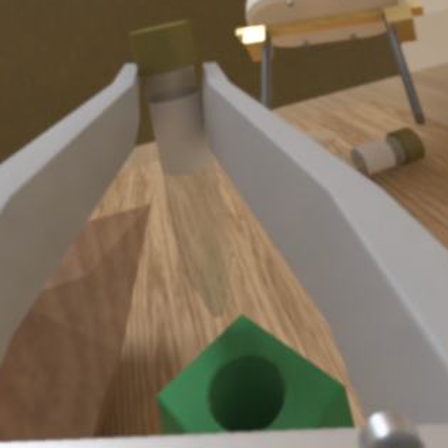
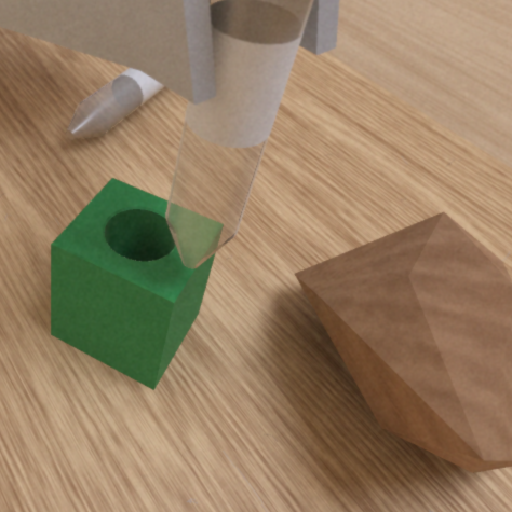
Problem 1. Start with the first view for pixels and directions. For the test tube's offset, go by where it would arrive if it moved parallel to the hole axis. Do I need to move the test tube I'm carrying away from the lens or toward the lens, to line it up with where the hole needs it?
I need to move it toward the lens.

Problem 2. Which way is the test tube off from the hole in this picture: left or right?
left

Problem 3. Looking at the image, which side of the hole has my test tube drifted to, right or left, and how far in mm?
Left, 3.5 mm

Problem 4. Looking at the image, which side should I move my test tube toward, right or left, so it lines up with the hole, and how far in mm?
Right, 3.5 mm
